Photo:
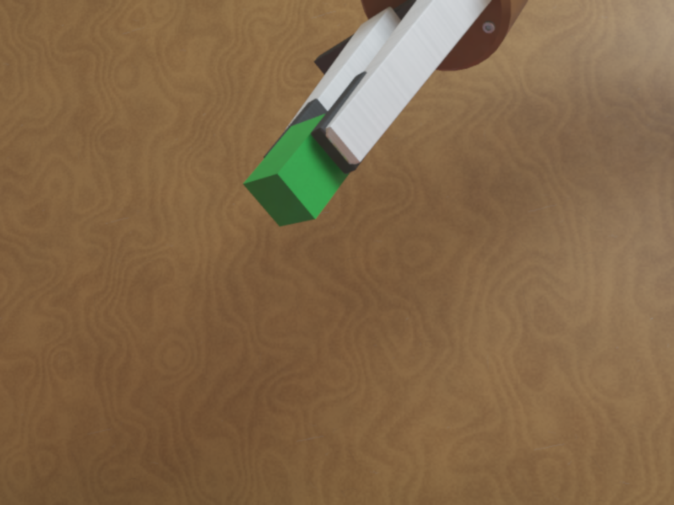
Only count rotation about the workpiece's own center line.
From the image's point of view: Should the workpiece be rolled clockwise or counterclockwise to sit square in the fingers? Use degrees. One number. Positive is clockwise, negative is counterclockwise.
-4
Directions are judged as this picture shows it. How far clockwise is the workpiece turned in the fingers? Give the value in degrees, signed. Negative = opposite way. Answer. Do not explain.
+4
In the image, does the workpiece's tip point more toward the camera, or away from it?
toward
